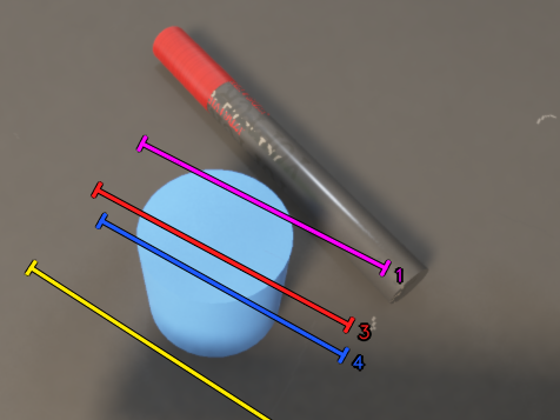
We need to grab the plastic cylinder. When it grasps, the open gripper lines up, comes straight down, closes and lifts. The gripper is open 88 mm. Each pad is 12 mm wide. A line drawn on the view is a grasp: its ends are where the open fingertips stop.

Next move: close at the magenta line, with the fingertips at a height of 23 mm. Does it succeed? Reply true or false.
false
